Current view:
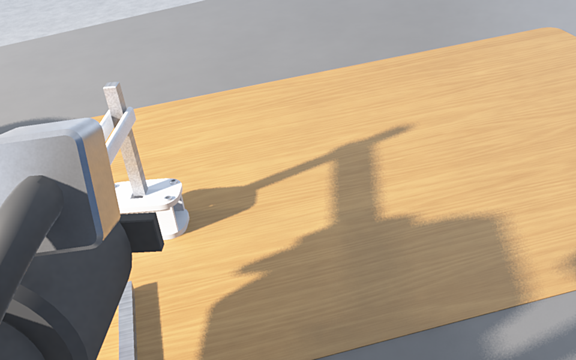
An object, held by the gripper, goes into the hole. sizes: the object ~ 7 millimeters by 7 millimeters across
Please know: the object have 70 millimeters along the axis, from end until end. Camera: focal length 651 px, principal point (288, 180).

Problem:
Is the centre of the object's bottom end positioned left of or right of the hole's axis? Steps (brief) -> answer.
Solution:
Tip at (141, 192), hole at (137, 194)
Gap along the axis ≈ 0.2 mm
Pushed straight in, it lands at (141, 193)
Its miss has a component of 3.7 px right
Scale that way ≈ 1.72 px/mm
Offset = 3.7 / 1.72 = 2.2 mm
=> right

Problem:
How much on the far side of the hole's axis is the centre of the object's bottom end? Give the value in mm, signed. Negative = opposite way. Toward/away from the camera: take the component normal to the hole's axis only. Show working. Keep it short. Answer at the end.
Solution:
Tip at (141, 192), hole at (137, 194)
Gap along the axis ≈ 0.2 mm
Pushed straight in, it lands at (141, 193)
Its miss has a component of 0.6 px away from the camera
Scale that way ≈ 0.85 px/mm
Offset = 0.6 / 0.85 = 0.7 mm
=> 0.7

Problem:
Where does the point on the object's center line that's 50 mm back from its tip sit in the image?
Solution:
(120, 117)

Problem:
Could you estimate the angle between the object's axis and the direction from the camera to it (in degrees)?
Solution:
60°

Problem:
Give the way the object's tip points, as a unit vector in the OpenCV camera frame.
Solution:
[0.11, 0.84, 0.52]

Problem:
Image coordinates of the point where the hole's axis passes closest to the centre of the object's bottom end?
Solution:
(137, 194)

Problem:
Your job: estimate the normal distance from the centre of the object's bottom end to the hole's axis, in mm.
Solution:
2.3 mm
